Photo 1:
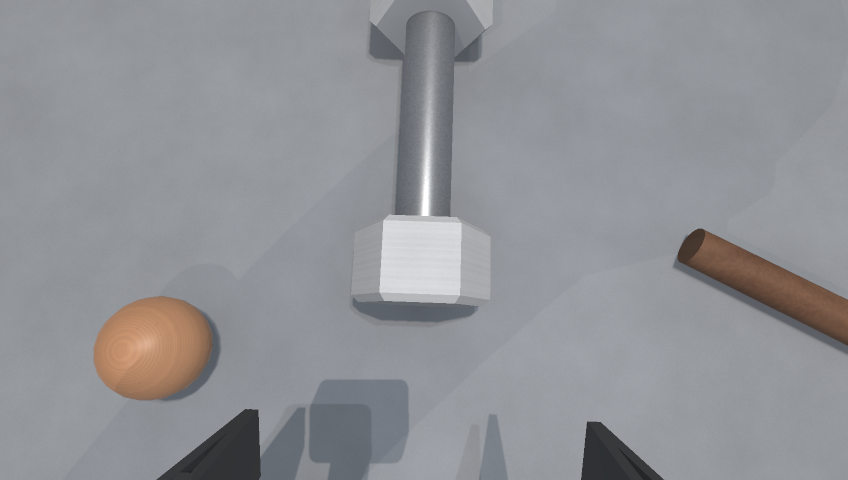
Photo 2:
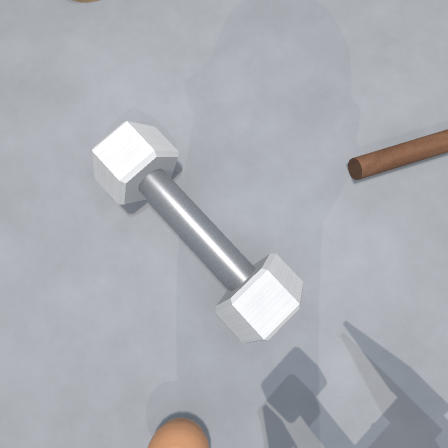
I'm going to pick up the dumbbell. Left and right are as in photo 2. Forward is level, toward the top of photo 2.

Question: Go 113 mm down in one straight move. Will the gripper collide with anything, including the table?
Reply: Yes.
